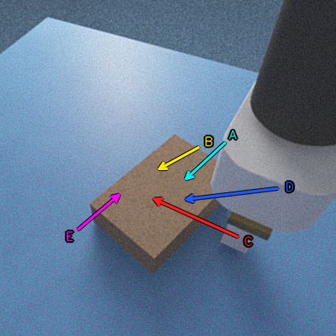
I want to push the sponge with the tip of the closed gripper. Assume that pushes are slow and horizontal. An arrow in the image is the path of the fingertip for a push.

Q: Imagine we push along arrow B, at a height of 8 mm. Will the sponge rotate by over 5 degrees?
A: Yes.
